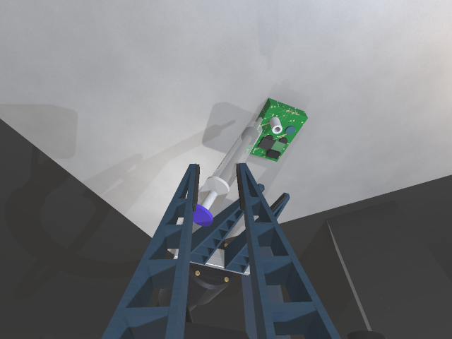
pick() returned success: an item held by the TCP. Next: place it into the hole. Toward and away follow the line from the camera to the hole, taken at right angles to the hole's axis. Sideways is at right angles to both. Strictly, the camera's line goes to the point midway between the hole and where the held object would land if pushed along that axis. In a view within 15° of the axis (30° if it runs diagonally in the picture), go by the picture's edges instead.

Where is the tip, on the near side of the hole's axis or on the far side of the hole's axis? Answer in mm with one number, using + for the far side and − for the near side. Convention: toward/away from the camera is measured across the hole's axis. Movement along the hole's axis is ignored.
-14.3
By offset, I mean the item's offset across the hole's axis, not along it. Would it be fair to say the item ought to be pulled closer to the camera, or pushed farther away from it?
pushed
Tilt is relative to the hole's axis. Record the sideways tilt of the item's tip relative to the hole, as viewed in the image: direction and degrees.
Right, 23°
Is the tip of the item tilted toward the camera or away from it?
away
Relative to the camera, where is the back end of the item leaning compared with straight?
Toward the camera
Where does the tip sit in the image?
(260, 119)
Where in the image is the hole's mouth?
(277, 129)
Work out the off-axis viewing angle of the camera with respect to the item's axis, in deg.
33
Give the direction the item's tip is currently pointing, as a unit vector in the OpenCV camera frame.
[0.40, -0.61, 0.68]
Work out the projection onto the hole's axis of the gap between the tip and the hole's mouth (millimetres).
1.6
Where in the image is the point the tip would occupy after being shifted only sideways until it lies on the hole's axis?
(277, 130)
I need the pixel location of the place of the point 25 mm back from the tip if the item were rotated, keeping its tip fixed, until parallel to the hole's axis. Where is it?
(266, 140)
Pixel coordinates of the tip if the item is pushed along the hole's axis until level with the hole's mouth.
(260, 118)
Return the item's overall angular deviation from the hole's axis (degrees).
26
